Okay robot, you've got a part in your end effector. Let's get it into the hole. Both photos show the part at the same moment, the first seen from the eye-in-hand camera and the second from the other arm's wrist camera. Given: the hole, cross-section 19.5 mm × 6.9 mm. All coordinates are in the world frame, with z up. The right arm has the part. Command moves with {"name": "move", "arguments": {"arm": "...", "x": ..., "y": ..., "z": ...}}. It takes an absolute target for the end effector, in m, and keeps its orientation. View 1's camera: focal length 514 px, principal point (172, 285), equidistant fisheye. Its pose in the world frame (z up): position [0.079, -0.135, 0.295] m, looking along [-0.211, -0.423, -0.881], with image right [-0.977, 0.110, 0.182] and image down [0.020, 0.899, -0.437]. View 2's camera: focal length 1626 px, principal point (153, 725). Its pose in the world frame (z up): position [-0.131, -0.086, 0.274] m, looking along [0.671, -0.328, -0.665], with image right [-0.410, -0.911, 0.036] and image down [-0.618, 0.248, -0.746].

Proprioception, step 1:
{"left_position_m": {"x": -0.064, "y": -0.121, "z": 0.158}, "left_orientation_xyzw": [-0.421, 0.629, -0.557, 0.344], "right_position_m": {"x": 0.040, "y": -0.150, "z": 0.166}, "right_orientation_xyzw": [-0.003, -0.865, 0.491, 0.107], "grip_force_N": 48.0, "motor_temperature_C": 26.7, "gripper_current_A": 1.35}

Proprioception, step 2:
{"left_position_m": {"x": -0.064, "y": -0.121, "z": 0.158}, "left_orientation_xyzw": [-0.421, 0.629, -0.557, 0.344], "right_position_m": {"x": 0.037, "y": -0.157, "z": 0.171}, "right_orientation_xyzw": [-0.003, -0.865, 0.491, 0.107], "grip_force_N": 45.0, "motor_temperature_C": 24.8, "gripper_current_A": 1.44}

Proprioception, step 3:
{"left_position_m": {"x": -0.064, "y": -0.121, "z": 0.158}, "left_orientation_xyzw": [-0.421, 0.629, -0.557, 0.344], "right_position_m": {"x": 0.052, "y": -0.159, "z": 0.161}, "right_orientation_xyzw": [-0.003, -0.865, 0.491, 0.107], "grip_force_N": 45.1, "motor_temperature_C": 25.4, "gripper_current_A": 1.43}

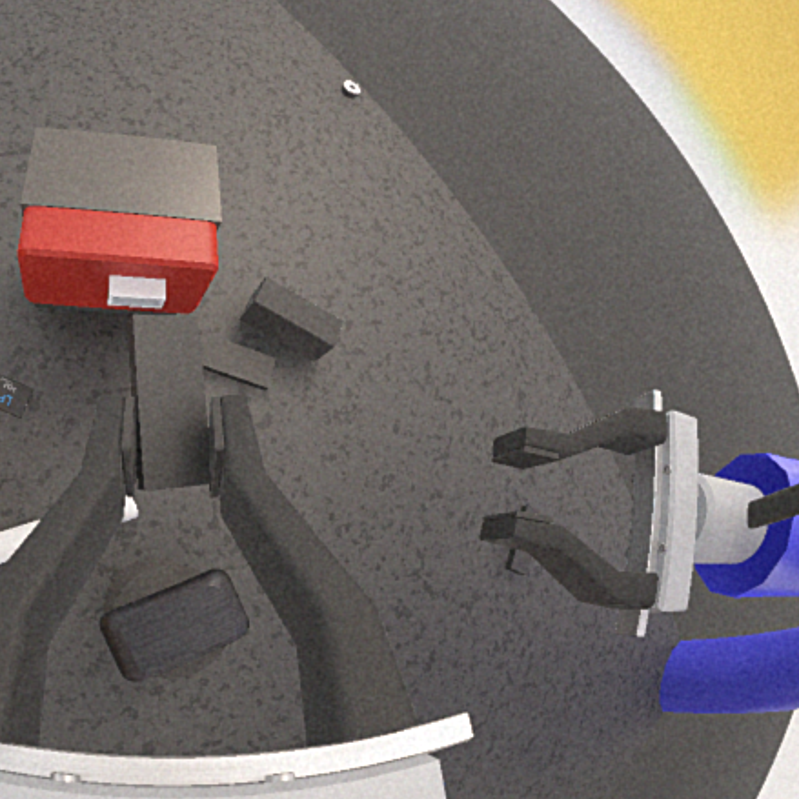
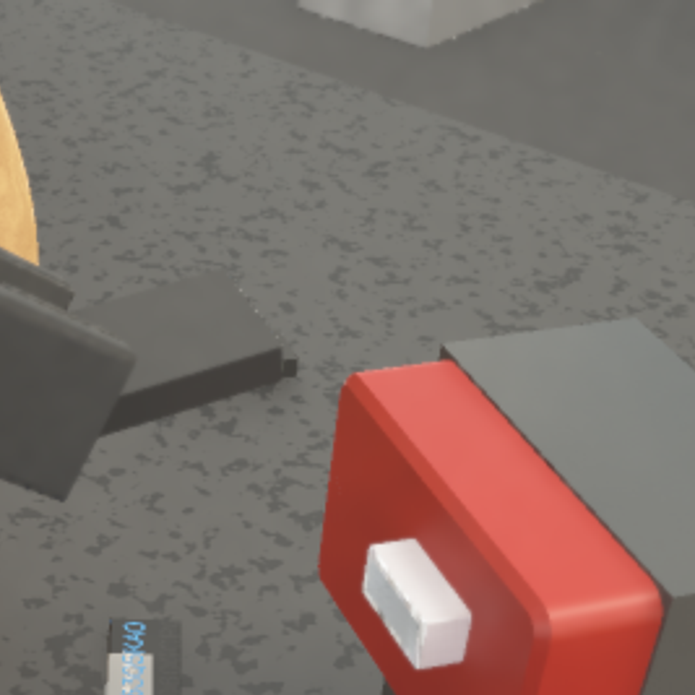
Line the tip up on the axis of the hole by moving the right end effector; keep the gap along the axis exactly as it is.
{"name": "move", "arguments": {"arm": "right", "x": 0.053, "y": -0.159, "z": 0.103}}
